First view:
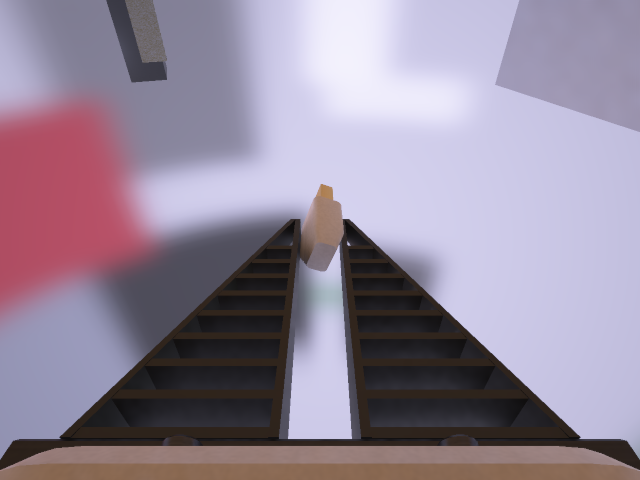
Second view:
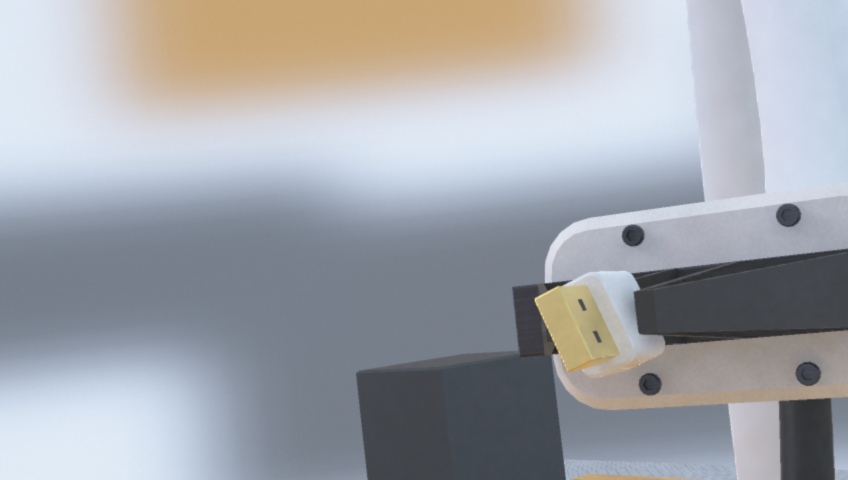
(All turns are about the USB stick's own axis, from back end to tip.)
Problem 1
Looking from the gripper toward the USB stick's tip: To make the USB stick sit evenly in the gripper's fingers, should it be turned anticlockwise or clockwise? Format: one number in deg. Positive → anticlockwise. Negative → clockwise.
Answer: 20
